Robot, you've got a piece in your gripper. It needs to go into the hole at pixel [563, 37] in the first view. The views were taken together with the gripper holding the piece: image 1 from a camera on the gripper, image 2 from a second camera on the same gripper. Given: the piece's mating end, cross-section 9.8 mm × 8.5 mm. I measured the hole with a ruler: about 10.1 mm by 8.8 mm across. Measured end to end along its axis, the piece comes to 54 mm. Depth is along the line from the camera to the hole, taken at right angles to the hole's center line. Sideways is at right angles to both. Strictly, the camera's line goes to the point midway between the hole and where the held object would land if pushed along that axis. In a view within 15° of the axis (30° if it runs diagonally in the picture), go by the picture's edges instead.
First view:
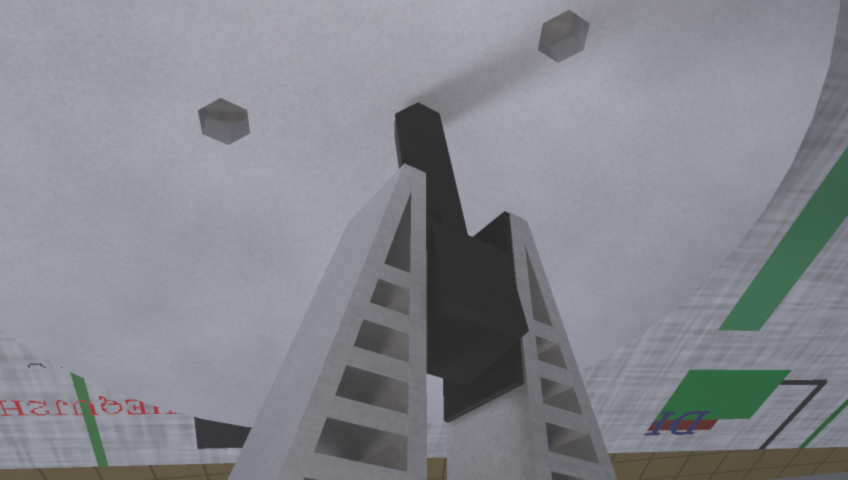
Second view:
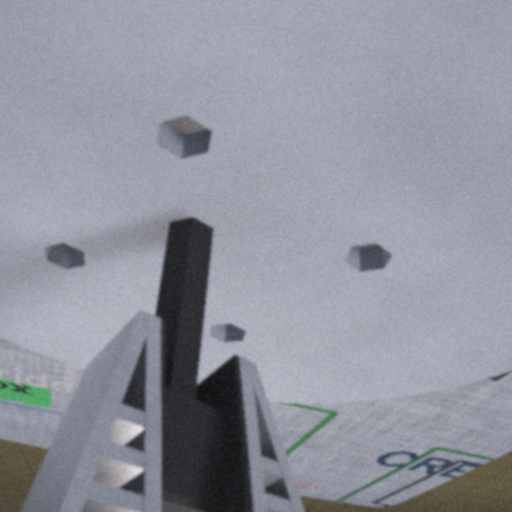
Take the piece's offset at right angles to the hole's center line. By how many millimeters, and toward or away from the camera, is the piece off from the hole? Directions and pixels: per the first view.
2.9 mm away from the camera.
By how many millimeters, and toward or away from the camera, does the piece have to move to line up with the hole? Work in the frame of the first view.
2.9 mm toward the camera.
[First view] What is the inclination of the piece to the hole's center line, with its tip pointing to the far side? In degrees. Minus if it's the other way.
-1
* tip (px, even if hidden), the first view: x=416, y=122
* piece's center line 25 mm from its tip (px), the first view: x=431, y=207
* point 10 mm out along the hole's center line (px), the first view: x=580, y=62
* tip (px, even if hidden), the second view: x=190, y=230
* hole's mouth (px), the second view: x=65, y=256
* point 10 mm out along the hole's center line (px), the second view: x=54, y=294
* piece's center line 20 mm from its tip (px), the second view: x=179, y=317
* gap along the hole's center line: 1.3 mm
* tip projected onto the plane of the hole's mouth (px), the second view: x=191, y=225
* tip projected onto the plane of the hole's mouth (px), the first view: x=415, y=119
